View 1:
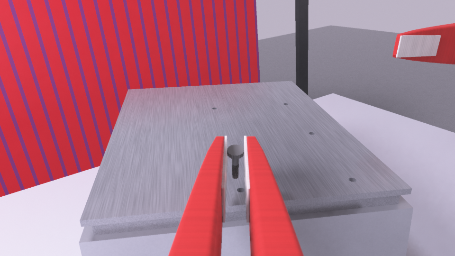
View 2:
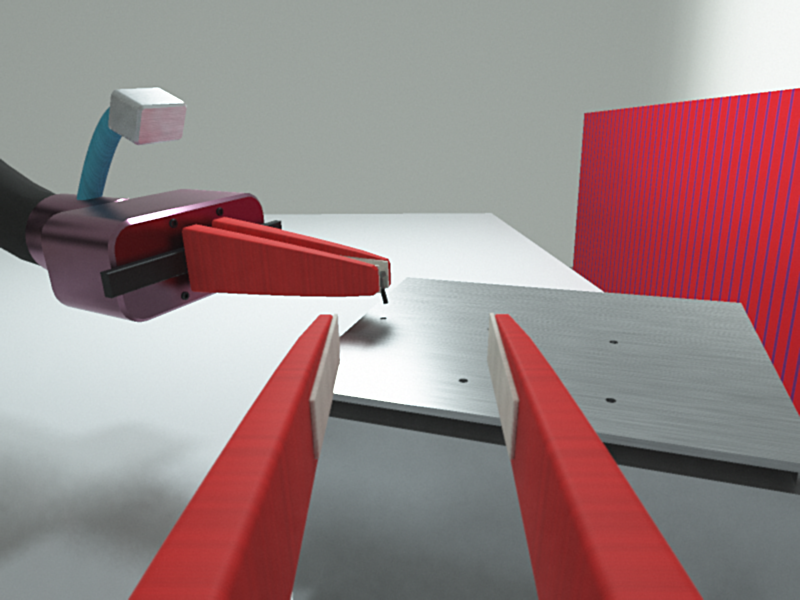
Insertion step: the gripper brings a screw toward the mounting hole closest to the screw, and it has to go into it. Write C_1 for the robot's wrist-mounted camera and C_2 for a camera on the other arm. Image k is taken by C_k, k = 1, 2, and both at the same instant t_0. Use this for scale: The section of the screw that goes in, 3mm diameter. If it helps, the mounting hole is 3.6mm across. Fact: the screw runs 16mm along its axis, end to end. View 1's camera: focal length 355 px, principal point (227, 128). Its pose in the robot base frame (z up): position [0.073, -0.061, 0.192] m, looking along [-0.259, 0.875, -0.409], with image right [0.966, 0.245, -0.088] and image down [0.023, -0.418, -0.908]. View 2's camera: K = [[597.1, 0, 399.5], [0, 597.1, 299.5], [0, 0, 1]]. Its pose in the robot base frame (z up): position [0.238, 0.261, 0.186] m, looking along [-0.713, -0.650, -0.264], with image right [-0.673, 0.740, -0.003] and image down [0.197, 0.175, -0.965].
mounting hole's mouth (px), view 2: (383, 318)
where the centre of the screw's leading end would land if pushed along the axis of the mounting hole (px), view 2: (386, 316)
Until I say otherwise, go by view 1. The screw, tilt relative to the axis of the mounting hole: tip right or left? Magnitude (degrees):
left, 1°
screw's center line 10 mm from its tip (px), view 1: (235, 159)
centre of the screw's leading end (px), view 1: (235, 176)
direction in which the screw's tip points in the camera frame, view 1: [0.01, 0.79, 0.61]
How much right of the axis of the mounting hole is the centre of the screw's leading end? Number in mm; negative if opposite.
-2.5
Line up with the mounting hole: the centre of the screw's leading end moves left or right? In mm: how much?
right, 2.5 mm
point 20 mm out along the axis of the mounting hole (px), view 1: (241, 150)
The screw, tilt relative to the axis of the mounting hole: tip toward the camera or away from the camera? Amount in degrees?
away, 14°
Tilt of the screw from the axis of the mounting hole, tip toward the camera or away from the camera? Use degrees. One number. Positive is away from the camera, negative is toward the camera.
14
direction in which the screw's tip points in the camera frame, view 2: [0.24, 0.94, 0.22]
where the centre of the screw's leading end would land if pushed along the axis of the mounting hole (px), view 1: (235, 189)
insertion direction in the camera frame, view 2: [0.03, 0.94, 0.33]
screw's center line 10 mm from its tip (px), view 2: (380, 284)
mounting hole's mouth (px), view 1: (240, 190)
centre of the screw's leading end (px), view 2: (386, 303)
